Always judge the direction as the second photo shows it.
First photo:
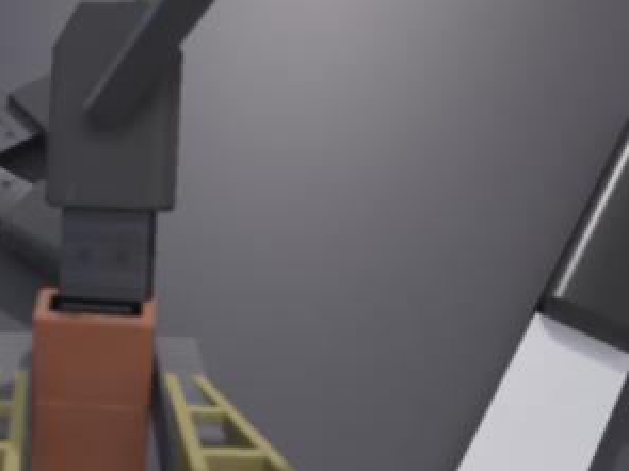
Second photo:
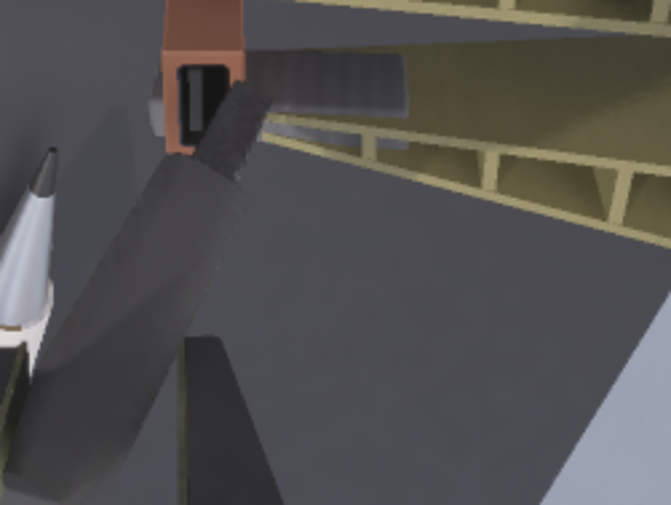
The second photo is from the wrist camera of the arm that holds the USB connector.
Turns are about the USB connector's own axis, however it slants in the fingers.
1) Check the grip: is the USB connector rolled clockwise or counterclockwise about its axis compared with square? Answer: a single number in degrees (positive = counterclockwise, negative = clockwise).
-14
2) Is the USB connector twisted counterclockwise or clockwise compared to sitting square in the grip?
Clockwise
